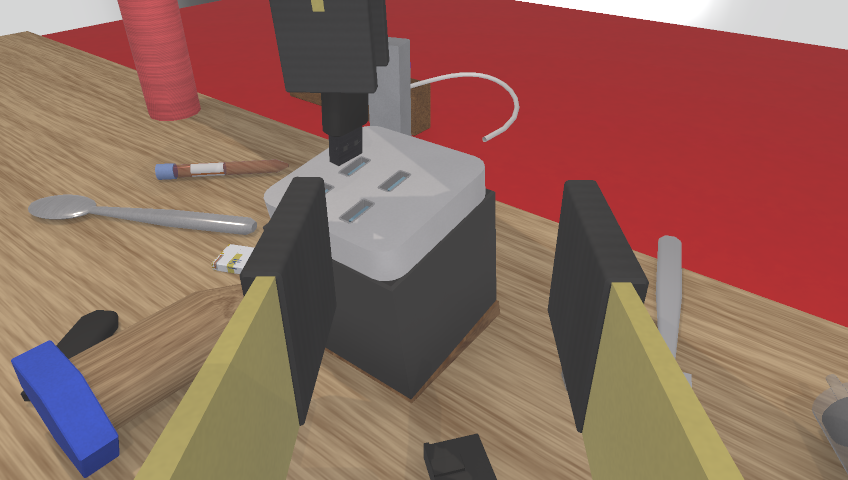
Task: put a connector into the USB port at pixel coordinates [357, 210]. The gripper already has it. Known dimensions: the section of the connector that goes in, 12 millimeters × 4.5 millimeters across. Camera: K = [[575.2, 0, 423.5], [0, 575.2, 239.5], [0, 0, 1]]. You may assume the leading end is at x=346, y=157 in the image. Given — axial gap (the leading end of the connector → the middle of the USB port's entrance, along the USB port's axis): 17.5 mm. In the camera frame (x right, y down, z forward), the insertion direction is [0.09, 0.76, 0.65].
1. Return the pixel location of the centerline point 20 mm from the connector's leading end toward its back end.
x=345, y=103
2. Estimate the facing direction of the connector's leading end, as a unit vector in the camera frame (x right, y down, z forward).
[-0.08, 0.77, 0.63]
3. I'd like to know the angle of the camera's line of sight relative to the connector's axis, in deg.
59°
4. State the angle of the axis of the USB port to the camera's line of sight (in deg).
54°
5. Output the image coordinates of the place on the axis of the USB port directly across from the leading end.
x=348, y=169
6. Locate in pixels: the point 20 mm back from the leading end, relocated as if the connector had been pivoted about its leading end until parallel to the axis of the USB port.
x=335, y=104
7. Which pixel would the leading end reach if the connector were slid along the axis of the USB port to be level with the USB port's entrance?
x=354, y=198
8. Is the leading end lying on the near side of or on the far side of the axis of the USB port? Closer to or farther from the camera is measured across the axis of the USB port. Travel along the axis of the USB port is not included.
far side
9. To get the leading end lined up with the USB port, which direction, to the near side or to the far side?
near side
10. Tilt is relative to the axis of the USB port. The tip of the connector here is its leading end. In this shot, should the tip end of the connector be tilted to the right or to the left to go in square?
It should be tilted to the right.
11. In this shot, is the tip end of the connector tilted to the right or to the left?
It's tilted to the left.
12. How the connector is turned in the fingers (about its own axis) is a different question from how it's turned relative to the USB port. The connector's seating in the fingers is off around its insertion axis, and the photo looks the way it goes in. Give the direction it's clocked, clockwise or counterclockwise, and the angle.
clockwise, 30°
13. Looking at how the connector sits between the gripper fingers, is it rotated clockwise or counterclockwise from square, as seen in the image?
Clockwise
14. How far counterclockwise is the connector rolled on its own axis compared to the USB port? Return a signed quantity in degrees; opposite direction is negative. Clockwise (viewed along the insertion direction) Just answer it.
0
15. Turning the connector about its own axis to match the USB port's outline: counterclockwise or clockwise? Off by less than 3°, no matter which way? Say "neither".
neither
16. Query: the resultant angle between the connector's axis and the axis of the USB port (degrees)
10°
